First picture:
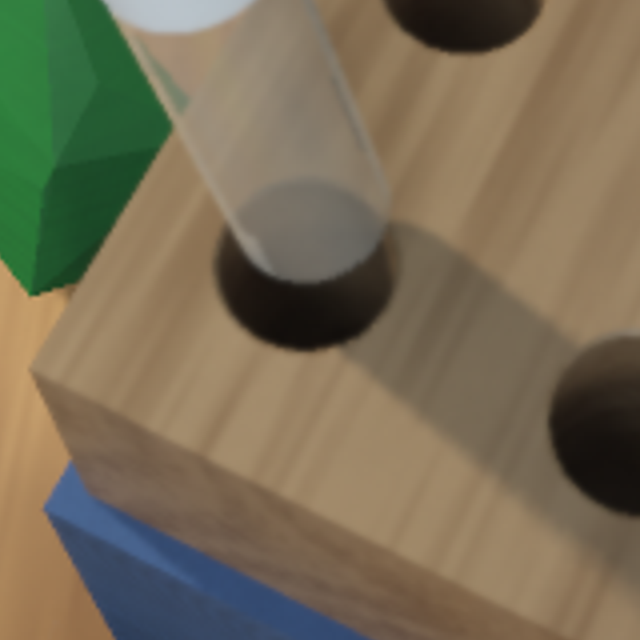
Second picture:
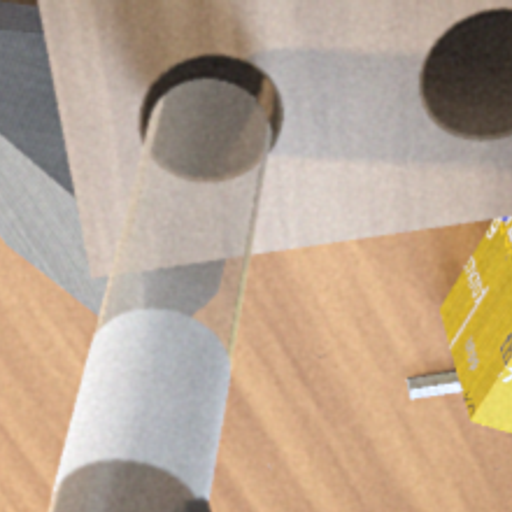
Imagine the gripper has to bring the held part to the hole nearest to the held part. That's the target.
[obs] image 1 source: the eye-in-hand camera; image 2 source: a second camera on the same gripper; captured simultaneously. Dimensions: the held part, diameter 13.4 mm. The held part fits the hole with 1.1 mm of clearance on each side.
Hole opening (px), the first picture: [307, 263]
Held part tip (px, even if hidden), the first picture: [315, 214]
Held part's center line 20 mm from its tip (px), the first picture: [259, 98]
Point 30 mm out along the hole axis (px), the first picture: [290, 115]
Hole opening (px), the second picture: [210, 119]
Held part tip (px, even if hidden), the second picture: [210, 128]
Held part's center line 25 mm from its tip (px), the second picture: [181, 264]
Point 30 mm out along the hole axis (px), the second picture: [231, 269]
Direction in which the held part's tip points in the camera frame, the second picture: [0.17, -0.71, 0.69]
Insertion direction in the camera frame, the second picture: [-0.01, -0.68, 0.73]
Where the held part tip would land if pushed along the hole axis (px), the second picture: [207, 101]
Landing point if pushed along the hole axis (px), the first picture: [317, 240]
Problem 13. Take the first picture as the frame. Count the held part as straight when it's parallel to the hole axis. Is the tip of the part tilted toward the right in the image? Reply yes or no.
yes
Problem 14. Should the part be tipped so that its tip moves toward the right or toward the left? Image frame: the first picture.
Its tip should move toward the left.
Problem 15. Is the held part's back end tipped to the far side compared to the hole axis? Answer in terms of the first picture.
Yes
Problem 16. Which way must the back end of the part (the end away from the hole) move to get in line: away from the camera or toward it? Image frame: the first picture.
Toward it
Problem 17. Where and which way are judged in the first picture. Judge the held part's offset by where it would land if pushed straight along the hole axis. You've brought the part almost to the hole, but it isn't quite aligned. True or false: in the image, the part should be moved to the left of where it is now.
True
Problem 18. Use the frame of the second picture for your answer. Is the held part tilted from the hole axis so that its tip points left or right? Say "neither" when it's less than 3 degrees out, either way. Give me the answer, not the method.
Right
